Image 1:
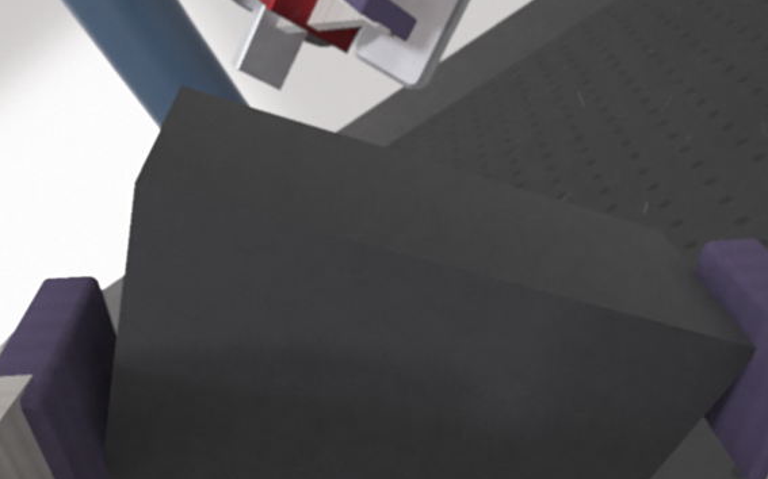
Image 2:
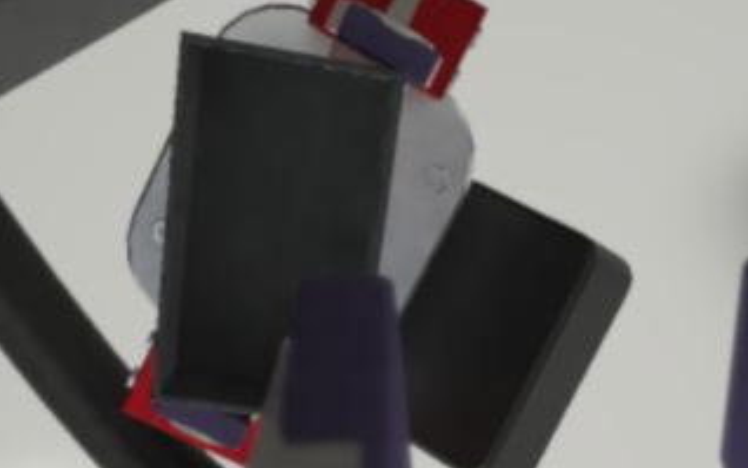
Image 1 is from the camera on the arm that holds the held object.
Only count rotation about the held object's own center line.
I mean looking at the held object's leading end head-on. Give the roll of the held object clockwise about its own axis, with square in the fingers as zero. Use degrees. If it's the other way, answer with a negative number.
-20
